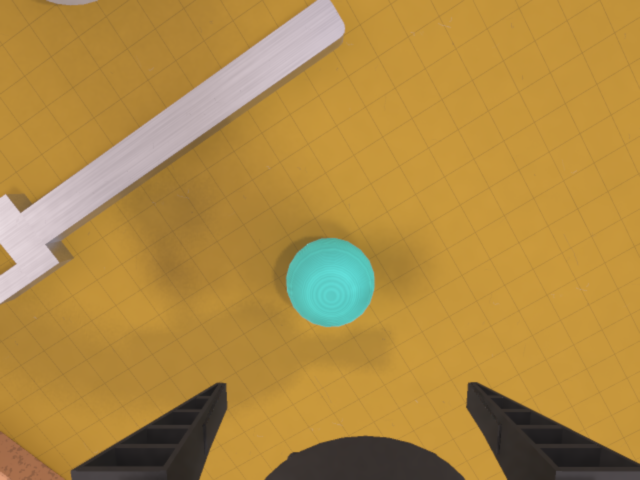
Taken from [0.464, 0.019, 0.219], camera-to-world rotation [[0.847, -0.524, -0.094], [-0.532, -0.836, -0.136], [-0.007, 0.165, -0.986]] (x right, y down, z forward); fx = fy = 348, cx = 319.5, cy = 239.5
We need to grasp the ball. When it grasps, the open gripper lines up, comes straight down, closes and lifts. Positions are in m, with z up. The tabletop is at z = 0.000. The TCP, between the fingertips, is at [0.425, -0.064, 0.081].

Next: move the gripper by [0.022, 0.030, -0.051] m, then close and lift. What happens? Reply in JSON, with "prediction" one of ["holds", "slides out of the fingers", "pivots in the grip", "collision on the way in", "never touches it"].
{"prediction": "holds"}

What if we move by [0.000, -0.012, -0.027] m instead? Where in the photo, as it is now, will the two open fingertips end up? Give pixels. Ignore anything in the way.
[254, 382] and [456, 382]

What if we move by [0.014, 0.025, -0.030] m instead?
[237, 308] and [442, 308]

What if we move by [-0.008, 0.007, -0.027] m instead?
[220, 359] and [423, 359]

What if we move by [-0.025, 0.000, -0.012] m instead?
[191, 404] and [410, 404]

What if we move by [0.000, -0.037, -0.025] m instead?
[280, 421] and [481, 421]

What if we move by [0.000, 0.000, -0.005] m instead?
[229, 388] and [462, 388]

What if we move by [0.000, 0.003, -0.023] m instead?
[235, 362] and [445, 362]
